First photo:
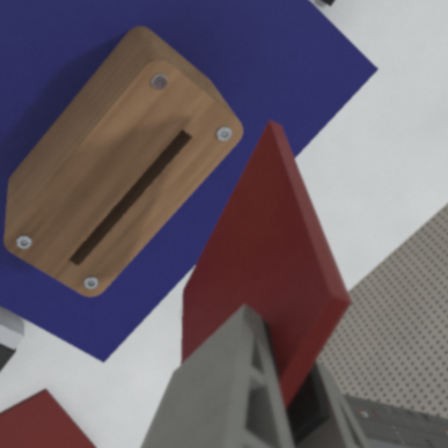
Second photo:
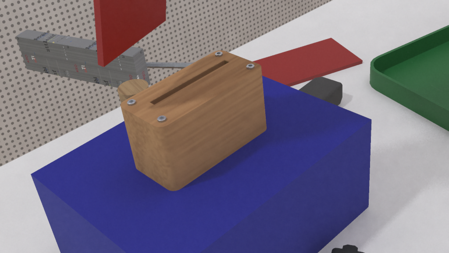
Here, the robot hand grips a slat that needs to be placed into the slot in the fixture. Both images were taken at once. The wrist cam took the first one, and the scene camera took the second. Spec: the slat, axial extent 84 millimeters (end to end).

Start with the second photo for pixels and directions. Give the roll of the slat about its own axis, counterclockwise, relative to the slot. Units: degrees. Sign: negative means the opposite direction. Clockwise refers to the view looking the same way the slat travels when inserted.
+17
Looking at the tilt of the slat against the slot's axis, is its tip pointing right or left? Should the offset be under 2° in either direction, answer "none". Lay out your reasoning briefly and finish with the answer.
Tip at x=134, y=41
20 mm back along its center line: x=133, y=4
If it were straight, that would be at x=125, y=3
The difference has a component of 7.2 px right
At about 2.15 px/mm, that's 7.2 / 2.15 = 3.3 mm
Its back end leans asin(3.3 / 20) = 9° that way, so its tip points left
Final answer: Left
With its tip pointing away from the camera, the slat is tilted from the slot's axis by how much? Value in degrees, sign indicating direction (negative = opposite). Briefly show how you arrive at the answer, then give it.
Tip at x=134, y=41
20 mm back along its center line: x=133, y=4
If it were straight, that would be at x=125, y=3
The difference has a component of 1.9 px toward the camera
At about 0.81 px/mm, that's 1.9 / 0.81 = 2.3 mm
Its back end leans asin(2.3 / 20) = 7° that way, so its tip points away from the camera
Final answer: +7
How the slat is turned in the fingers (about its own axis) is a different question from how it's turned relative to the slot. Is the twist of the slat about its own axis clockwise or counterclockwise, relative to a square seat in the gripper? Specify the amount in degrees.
Counterclockwise, 17°
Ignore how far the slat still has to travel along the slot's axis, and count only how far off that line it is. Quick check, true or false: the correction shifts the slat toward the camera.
False
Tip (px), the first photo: x=229, y=211
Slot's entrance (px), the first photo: x=128, y=200
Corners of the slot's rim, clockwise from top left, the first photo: x=182, y=129, x=192, y=137, x=78, y=266, x=68, y=260
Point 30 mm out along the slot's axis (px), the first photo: x=142, y=252
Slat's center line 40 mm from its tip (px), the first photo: x=238, y=289
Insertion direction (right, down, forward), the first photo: [-0.19, -0.46, 0.87]
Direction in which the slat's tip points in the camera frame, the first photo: [0.00, -0.40, 0.92]
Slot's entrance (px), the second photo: x=190, y=80
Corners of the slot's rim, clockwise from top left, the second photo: x=149, y=101, x=224, y=59, x=229, y=61, x=154, y=104
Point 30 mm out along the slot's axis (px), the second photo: x=182, y=28
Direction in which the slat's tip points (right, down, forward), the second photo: [-0.08, 0.77, 0.64]
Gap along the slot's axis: 29.1 mm
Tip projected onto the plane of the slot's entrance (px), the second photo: x=145, y=92
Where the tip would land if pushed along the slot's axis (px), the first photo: x=205, y=166
